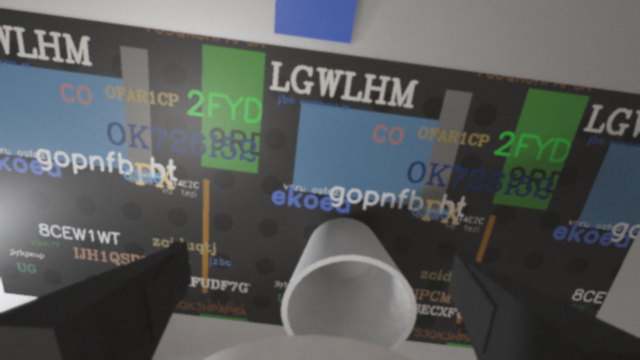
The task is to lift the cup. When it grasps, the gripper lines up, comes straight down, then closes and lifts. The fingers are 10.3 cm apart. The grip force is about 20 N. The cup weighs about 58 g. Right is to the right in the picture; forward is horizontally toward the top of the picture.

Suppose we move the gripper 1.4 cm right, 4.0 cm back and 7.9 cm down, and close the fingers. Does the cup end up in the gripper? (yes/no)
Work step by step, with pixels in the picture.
Open fingertips: [266, 247] and [422, 253]
Their height above the table: 4.5 cm
Way in: clear.
The fingers overlap it by 2.9 cm from their tips.
Width at the pads: 7.4 cm
Once gripped, the pads press on it about 10° from head-on.
Weight: about 58 g
Center of mass: [345, 274], 2.7 cm horizontally from the middle of where it's gripped
The pads can hold that.
Answer: yes

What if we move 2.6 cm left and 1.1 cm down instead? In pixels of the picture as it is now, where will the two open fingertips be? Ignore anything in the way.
[140, 247] and [380, 256]

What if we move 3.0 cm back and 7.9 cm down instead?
[243, 234] and [401, 241]
